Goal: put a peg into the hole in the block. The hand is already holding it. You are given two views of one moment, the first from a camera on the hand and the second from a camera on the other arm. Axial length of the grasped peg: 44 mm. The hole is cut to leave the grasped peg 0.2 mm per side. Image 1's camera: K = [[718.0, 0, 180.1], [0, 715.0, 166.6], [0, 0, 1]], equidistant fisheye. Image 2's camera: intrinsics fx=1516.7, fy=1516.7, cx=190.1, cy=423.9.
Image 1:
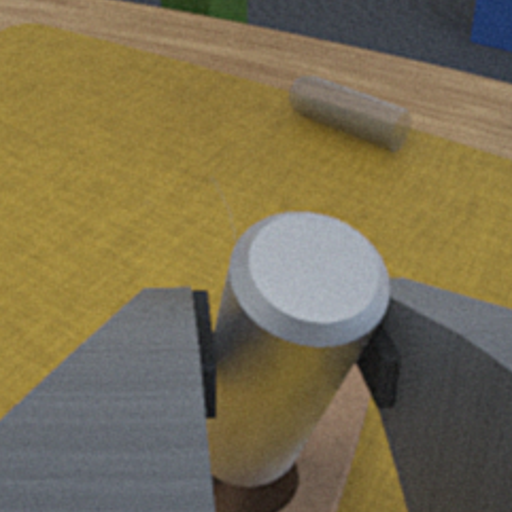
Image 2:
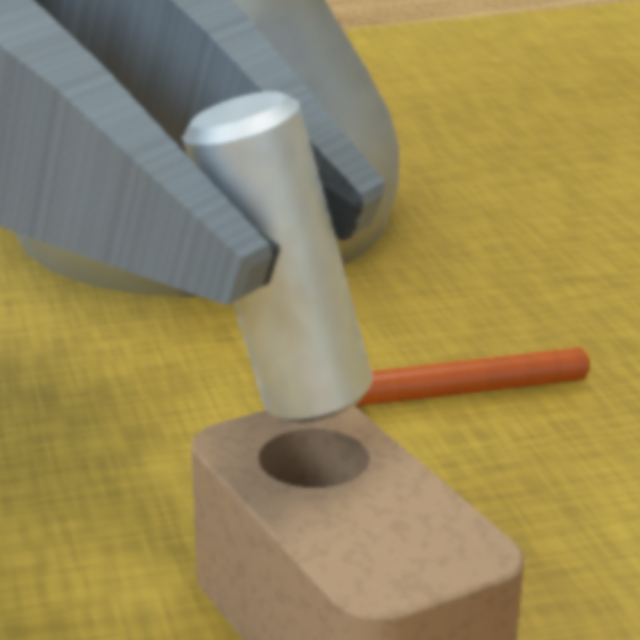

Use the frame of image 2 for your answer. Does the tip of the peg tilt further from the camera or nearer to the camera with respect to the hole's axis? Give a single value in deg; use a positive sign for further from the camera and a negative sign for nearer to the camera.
-4
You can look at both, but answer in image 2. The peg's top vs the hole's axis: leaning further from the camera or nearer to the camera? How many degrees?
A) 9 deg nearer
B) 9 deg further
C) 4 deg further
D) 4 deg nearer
C
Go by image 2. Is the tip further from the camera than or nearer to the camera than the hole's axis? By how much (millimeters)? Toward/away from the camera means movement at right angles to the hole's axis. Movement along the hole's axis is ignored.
Further, 0.3 mm
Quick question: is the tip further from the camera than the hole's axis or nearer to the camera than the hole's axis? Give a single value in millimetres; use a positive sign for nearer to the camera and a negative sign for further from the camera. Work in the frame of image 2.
-0.3
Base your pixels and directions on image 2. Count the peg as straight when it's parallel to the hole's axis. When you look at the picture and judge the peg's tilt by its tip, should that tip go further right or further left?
The tip should go further left.
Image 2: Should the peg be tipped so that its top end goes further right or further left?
right
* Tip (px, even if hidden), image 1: [244, 438]
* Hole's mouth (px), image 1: [246, 476]
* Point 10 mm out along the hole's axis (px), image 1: [250, 439]
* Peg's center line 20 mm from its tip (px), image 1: [269, 377]
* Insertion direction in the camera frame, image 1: [0.02, 0.85, 0.53]
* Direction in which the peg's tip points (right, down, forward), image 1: [-0.08, 0.69, 0.72]
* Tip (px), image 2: [320, 400]
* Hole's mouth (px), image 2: [313, 457]
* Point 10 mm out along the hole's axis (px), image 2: [314, 397]
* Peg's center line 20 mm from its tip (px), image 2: [284, 273]
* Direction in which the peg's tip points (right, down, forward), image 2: [0.28, 0.86, 0.41]
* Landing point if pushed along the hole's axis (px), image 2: [320, 456]
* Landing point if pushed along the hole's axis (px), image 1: [241, 473]
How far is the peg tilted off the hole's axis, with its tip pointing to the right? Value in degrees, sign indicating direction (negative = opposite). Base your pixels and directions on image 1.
-7
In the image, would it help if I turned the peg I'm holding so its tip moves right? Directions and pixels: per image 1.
Yes
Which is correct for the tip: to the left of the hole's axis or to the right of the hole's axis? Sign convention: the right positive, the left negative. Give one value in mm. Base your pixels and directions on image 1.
-0.9
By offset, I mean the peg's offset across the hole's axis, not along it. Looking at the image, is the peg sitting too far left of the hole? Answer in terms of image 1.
Yes
